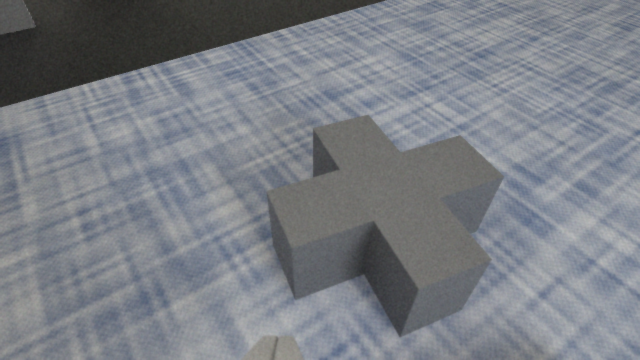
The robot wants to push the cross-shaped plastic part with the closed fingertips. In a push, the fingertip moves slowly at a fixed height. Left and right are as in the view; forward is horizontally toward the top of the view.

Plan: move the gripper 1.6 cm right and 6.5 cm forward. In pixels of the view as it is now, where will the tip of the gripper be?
(330, 179)

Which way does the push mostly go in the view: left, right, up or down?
up

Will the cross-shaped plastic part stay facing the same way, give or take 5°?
No
